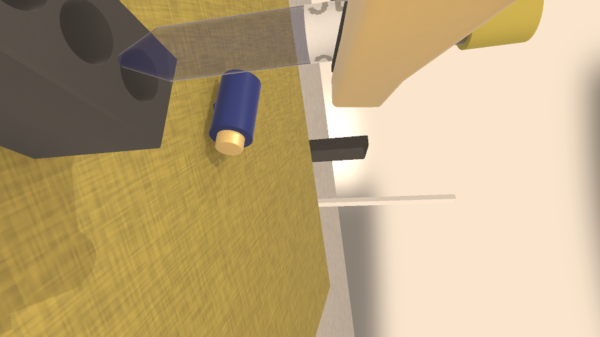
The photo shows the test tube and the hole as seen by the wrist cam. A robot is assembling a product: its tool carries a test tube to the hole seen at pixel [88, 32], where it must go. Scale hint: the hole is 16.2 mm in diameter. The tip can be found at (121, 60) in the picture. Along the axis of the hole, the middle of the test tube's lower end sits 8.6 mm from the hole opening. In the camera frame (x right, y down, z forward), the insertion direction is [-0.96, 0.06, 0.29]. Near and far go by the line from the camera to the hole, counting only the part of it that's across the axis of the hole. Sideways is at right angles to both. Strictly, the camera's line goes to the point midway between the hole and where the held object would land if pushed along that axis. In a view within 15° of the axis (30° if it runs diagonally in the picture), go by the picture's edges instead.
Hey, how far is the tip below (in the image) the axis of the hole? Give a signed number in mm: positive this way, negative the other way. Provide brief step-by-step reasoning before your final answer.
Tip at (121, 60), hole at (88, 32)
Gap along the axis ≈ 8.6 mm
Pushed straight in, it lands at (94, 65)
Its miss has a component of 34.5 px toward the bottom of the picture
Scale that way ≈ 4.31 px/mm
Offset = 34.5 / 4.31 = 8.0 mm
Final answer: 8.0

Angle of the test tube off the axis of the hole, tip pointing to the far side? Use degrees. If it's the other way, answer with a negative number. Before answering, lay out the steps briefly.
If it were straight, the test tube would be seen about 50° from end-on
It's seen about 60° from end-on
Its rear end leans 60 - 50 = 10° to the far side, so its tip points to the near side
Final answer: -10

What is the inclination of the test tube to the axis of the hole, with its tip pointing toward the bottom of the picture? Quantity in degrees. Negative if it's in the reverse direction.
-2
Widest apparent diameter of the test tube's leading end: 14 px
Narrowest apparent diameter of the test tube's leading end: 7 px
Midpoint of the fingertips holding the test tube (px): (355, 39)
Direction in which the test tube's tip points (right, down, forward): [-0.99, 0.09, 0.12]
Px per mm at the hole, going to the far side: 2.9
